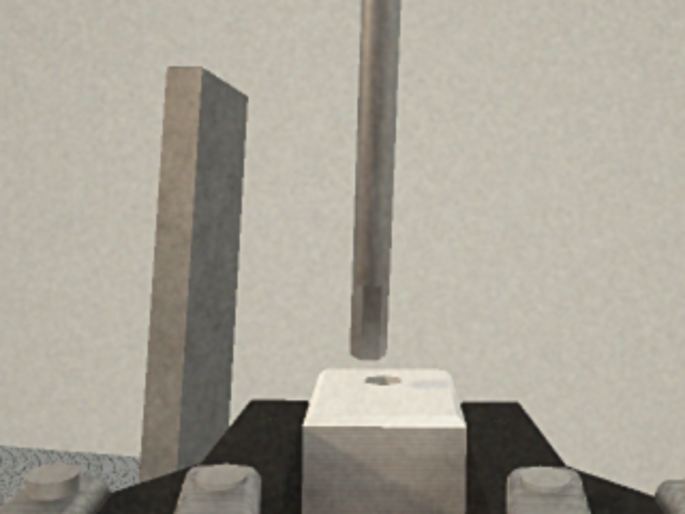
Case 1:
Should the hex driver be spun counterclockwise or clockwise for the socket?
Counterclockwise

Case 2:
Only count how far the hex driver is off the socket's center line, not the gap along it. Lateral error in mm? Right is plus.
-2.1 mm

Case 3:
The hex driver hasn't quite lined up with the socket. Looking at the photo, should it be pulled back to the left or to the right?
It should be pulled back to the right.

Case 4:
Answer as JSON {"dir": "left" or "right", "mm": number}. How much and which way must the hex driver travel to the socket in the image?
{"dir": "right", "mm": 2.1}

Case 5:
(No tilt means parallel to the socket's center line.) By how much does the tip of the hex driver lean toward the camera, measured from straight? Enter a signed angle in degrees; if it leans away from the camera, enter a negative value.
-6°

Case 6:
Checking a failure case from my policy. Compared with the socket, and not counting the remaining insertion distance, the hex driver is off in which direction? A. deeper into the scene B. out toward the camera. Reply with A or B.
B
